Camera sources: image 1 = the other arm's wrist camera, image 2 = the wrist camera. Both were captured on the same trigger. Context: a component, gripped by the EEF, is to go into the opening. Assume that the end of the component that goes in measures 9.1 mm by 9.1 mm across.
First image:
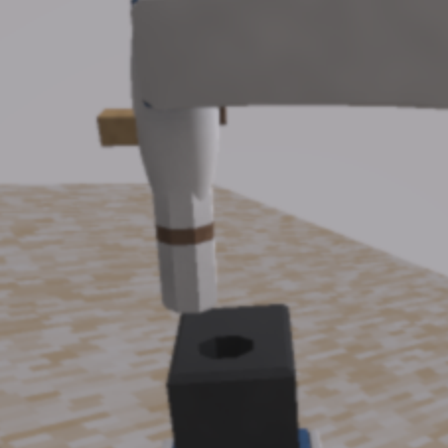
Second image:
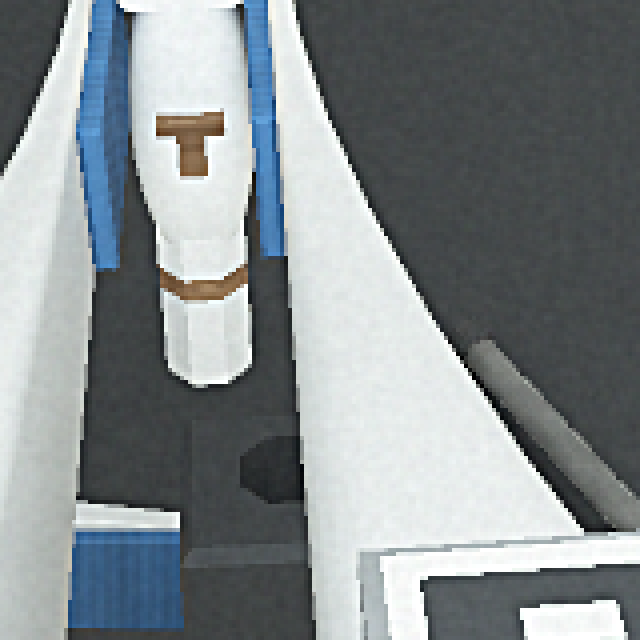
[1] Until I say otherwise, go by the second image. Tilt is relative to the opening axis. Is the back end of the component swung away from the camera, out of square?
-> No
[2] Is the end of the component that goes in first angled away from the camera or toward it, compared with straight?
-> away
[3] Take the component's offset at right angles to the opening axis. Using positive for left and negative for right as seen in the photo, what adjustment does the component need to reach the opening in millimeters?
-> -7.7 mm
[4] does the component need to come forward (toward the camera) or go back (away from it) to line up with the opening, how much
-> forward, 4.8 mm
